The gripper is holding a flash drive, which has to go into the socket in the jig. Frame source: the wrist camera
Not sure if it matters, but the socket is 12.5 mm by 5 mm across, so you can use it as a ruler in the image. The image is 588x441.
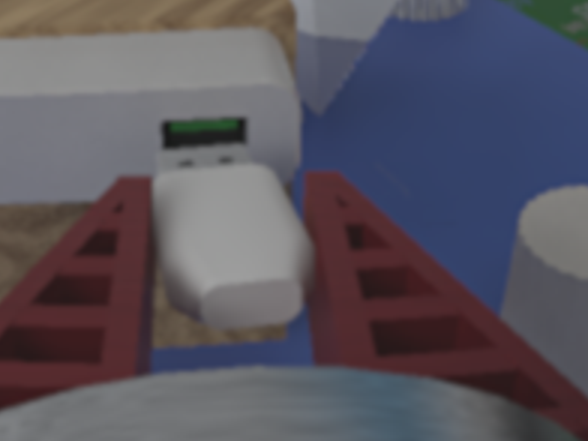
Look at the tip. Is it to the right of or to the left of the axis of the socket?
Left
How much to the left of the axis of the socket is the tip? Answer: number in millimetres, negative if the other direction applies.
+1.1
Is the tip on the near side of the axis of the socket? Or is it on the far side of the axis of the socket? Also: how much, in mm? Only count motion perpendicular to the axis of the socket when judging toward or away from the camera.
Far side, 0.2 mm
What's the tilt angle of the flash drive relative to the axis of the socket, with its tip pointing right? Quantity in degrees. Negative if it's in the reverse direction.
-5
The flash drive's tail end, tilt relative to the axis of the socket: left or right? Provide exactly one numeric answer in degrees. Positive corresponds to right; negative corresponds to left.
+5
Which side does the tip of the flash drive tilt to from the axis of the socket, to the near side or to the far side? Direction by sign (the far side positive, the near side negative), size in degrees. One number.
+10
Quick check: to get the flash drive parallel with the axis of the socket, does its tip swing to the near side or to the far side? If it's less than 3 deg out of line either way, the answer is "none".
Near side
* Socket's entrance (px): [204, 133]
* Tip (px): [200, 162]
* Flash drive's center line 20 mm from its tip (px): [222, 224]
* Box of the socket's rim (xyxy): [160, 116, 248, 150]
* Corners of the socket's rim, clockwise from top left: [160, 120], [248, 116], [247, 145], [161, 150]
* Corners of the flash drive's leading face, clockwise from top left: [156, 150], [243, 143], [243, 173], [157, 180]
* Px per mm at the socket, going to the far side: 6.0
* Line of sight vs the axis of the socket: 31 deg
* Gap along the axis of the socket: 7.2 mm
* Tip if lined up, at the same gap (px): [208, 160]
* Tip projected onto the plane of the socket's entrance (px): [197, 135]
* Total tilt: 11 deg
